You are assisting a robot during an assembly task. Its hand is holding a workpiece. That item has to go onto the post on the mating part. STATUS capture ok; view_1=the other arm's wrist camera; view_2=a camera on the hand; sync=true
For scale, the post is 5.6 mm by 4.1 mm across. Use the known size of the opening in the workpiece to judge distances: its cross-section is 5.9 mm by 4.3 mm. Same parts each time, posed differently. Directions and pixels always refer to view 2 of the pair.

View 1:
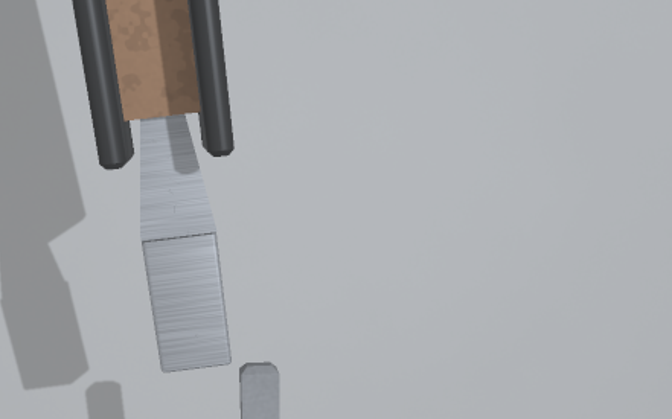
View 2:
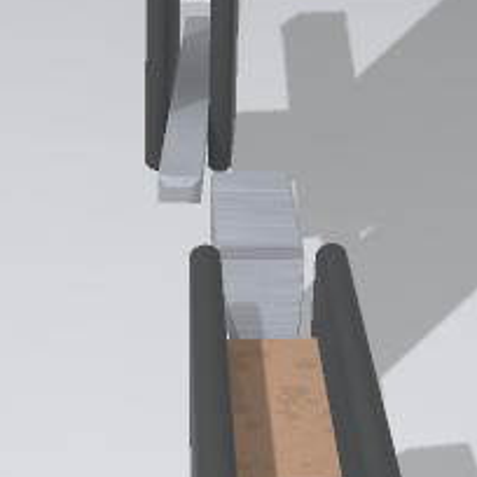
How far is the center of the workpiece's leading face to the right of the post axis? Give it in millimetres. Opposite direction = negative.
9.3

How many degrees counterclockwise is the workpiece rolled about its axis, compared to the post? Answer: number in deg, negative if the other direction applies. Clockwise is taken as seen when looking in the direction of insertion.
0.0

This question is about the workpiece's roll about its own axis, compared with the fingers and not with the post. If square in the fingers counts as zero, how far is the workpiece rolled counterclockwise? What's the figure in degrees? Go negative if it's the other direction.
0.0

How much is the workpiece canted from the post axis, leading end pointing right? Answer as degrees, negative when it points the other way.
-4.8

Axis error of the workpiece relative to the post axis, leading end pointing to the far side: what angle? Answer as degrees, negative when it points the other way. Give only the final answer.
3.2

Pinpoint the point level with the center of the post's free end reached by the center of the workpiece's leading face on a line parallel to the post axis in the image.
x=249, y=196

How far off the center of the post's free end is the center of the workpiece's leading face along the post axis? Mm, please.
0.9 mm

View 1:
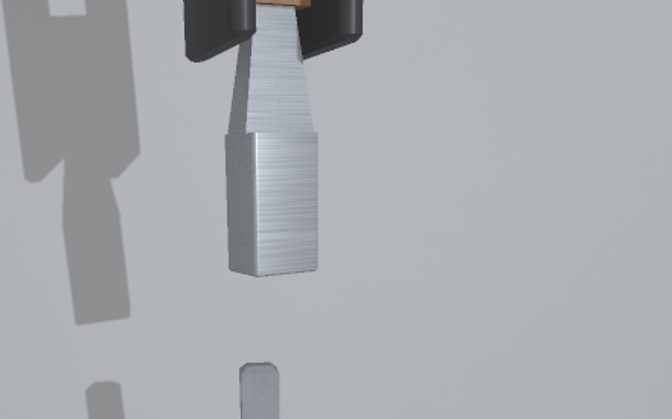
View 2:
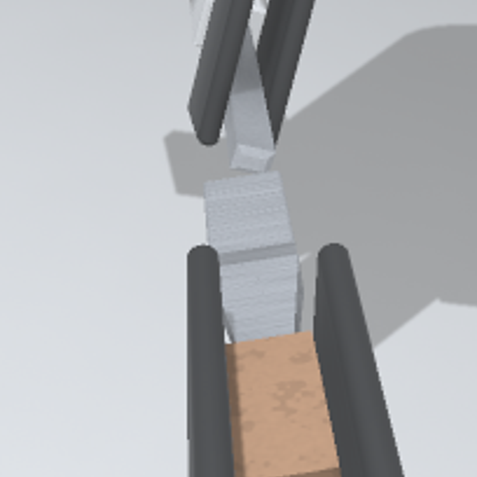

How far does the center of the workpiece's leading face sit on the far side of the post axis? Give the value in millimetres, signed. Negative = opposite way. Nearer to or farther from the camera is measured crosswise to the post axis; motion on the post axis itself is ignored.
-1.4

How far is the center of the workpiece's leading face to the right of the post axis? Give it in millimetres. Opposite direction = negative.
-1.8

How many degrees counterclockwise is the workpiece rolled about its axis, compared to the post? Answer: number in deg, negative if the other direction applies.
23.6

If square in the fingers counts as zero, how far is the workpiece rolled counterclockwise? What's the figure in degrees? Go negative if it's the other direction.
9.5

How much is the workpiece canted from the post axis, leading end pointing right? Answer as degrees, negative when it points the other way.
0.0

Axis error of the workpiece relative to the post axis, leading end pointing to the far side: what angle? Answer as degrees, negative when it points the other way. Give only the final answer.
0.2

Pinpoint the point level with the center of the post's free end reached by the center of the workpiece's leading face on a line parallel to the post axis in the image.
x=239, y=157

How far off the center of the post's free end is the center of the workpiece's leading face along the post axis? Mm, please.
13.8 mm

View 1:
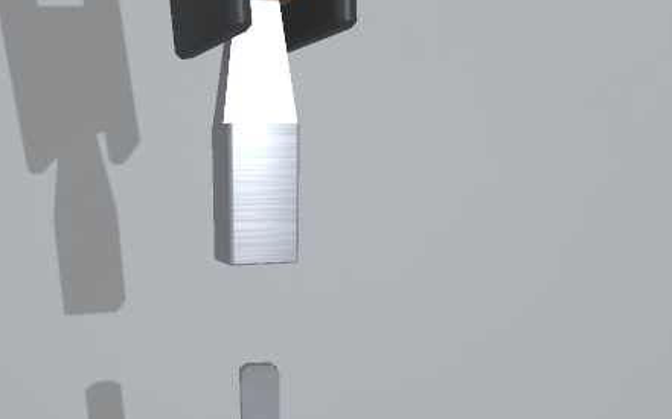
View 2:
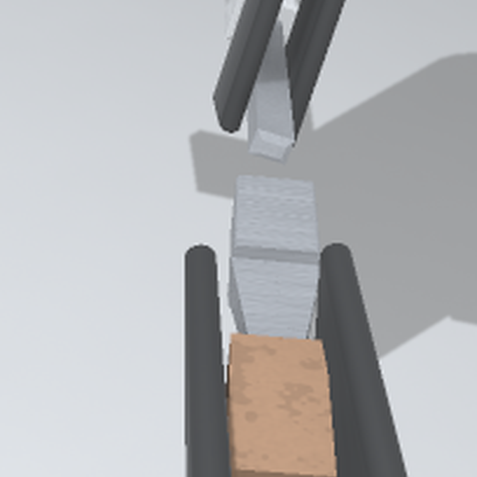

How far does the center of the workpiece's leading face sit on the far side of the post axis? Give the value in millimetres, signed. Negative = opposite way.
1.1

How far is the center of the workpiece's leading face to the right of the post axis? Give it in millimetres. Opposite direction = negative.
-0.4

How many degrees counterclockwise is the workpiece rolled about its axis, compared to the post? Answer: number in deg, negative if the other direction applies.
13.4

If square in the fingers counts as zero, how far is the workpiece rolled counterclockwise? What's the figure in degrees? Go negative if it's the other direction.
-4.3

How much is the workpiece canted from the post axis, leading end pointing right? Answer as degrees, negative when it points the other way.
1.1

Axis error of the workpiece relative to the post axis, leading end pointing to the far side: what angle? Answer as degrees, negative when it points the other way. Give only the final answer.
-0.2

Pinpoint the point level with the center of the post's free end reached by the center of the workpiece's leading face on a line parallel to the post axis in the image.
x=269, y=157

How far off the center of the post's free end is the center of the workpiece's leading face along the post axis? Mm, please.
15.0 mm
